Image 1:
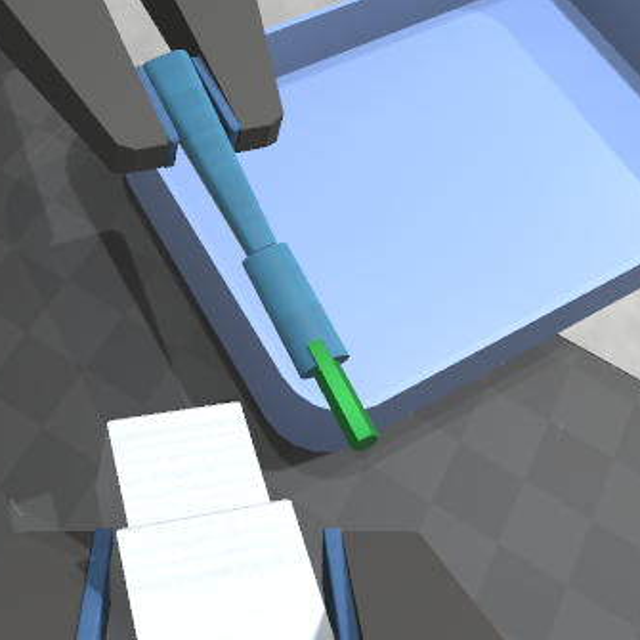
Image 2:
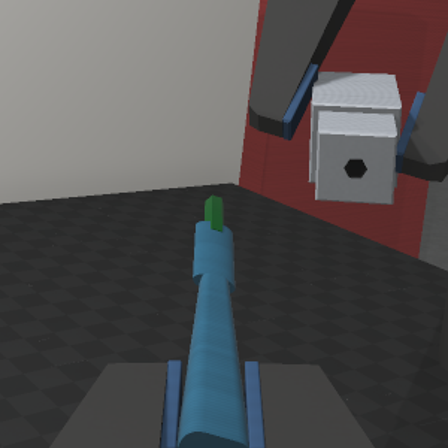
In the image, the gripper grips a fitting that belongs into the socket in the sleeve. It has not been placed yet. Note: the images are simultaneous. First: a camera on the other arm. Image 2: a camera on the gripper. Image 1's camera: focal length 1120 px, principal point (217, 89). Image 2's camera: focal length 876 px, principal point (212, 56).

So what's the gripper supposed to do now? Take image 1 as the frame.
Swing the fitting's back end 7° right and 2° farther from the camera, pivoting on its tip. Twist it 18° counterclockwise, as seen from its back end. Move the fitting 21.1 mm left and 16.2 mm closer to the camera. Then guide it straight in.

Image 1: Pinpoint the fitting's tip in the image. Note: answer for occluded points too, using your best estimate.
(366, 443)

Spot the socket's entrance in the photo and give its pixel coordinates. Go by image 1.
(165, 443)

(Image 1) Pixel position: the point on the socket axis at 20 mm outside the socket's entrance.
(128, 290)

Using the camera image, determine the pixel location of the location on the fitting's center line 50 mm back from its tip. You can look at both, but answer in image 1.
(206, 146)

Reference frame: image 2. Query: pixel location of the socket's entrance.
(355, 168)

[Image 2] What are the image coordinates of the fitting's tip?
(214, 203)

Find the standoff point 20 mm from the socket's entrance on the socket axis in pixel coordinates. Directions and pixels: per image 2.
(357, 215)

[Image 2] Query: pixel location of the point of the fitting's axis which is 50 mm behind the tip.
(213, 365)

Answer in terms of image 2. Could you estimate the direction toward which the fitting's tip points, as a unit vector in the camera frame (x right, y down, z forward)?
[0.01, -0.25, 0.97]

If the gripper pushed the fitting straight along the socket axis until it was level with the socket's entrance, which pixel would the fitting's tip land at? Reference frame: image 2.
(214, 202)

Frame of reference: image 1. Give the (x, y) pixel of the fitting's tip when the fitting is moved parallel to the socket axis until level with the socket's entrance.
(367, 446)
